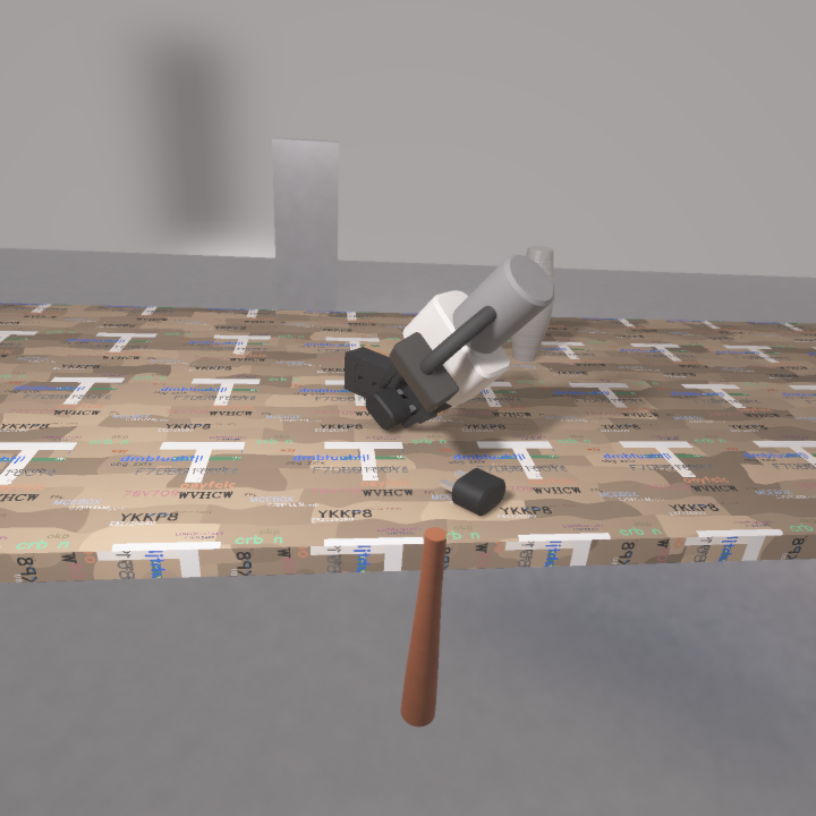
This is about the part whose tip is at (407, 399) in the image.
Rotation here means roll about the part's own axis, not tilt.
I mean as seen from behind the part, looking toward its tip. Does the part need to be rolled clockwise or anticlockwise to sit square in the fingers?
Clockwise

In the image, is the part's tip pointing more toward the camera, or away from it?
Away

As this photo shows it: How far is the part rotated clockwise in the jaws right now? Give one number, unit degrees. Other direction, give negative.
-9.1
